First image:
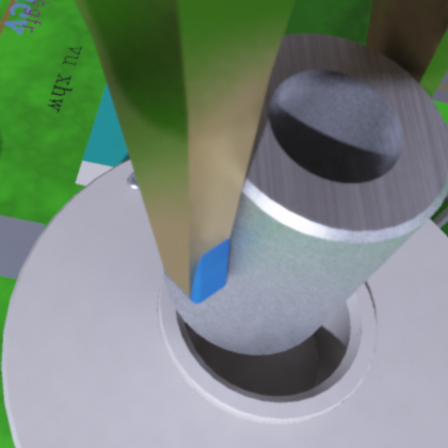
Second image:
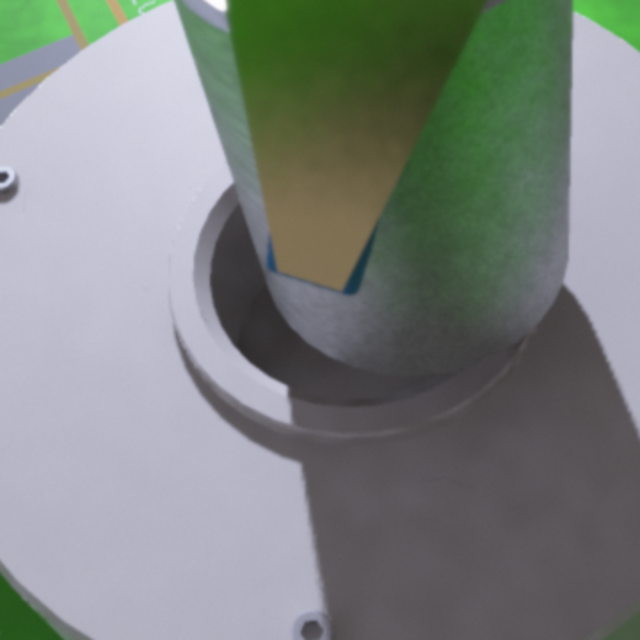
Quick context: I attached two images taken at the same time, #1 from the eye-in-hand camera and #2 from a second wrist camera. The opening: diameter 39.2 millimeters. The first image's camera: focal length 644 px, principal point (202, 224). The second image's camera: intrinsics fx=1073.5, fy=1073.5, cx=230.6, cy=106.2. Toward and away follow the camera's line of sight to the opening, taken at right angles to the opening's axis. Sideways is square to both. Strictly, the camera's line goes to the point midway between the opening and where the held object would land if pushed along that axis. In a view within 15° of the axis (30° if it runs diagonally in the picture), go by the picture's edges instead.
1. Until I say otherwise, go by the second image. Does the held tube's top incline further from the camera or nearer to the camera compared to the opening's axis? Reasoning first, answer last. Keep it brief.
If it were straight, the held tube would be seen about 33° from end-on
It's seen about 37° from end-on
Its top leans 37 - 33 = 4° further from the camera, so its leading end points nearer to the camera
Final answer: further
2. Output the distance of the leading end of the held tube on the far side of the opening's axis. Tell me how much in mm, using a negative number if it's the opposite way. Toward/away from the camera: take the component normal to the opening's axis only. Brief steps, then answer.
The second image: leading end at (411, 240), opening at (350, 256)
The first image: leading end at (249, 270), opening at (270, 308)
Let g be the gap along the axis, d the offset away from the second image's camera, and s the offset to the right in the second image
s ≈ 8.1 mm
In the second image it looks 1.0 mm out along the axis: 0.54 g + 0.84 d - 0.04 s = 1.0
In the first image it looks 4.9 mm out along the axis: 0.49 g - 0.87 d + 0.02 s = 4.9
Solving: g = 5.8 mm, d = -2.2 mm
Final answer: -2.2
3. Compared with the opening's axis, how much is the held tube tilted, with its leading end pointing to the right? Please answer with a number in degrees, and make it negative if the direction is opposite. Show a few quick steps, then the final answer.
Leading end at (411, 240)
10 mm back along its center line: (403, 191)
If it were straight, that would be at (408, 194)
The difference has a component of 4.4 px to the left
At about 8.34 px/mm, that's 4.4 / 8.34 = 0.5 mm
Its top leans asin(0.5 / 10) = 3° that way, so its leading end points to the right
Final answer: +3
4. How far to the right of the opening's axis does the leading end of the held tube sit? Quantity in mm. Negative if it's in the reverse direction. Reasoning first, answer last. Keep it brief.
Leading end at (411, 240), opening at (350, 256)
Gap along the axis ≈ 5.8 mm
Pushed straight in, it lands at (412, 265)
Its miss has a component of 61.1 px to the right
Scale that way ≈ 7.57 px/mm
Offset = 61.1 / 7.57 = 8.1 mm
Final answer: +8.1
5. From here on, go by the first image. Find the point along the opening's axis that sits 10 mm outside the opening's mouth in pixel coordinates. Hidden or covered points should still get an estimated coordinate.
(281, 287)
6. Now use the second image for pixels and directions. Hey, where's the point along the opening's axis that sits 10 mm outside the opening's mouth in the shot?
(344, 213)
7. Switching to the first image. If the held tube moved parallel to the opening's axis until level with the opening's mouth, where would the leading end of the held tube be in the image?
(244, 282)
